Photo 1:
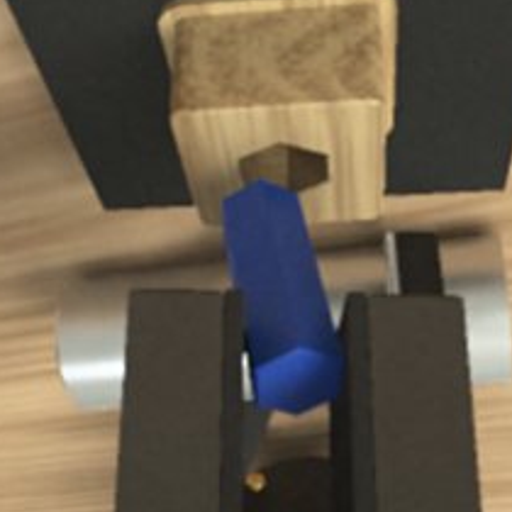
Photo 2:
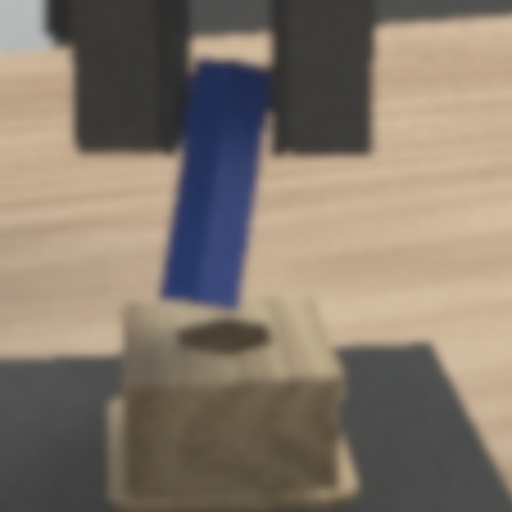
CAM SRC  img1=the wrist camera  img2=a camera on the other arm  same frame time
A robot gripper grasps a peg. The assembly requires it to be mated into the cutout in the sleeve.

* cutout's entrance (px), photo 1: (283, 171)
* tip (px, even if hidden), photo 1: (259, 211)
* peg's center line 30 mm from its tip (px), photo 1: (298, 382)
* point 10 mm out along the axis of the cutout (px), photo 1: (284, 239)
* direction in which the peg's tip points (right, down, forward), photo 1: [-0.11, -0.70, 0.71]
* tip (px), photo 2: (198, 305)
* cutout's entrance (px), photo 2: (225, 335)
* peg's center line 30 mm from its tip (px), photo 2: (235, 68)
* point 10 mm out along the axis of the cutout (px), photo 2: (224, 259)
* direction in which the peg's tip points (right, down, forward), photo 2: [-0.15, 0.98, -0.14]
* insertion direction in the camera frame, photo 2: [0.00, 0.97, 0.23]
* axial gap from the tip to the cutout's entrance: 0.48 cm
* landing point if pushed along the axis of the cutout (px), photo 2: (199, 341)
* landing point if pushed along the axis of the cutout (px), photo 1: (259, 180)
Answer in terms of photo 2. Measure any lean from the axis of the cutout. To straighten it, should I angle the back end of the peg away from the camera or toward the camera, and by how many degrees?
Toward the camera, 21 degrees
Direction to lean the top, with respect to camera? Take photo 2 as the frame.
Toward the camera.
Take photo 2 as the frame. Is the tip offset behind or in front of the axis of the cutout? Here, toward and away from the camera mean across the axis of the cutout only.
in front
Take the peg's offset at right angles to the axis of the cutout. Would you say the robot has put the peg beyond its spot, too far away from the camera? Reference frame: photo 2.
No
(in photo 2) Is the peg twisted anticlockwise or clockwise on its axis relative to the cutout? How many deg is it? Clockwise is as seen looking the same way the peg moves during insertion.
clockwise, 8°
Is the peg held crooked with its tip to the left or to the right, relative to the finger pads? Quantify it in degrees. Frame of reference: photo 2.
left, 8°
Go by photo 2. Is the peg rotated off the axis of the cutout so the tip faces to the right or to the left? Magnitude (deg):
left, 9°
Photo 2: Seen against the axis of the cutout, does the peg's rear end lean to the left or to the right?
right
